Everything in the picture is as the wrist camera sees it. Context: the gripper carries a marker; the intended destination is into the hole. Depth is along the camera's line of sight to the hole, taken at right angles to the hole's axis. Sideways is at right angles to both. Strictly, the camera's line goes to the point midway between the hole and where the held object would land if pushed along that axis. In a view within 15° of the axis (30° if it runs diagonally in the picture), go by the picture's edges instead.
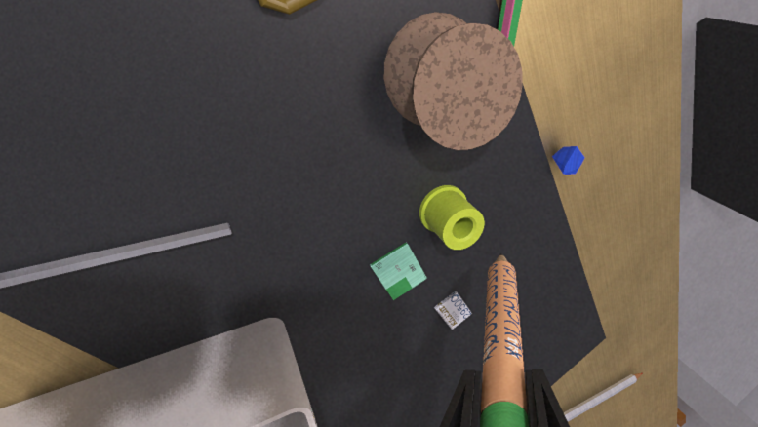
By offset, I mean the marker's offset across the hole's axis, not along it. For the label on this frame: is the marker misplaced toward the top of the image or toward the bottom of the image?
Top

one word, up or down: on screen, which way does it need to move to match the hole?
down

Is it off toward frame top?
Yes

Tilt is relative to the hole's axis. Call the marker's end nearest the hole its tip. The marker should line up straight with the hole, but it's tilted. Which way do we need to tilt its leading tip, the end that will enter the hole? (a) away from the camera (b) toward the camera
b
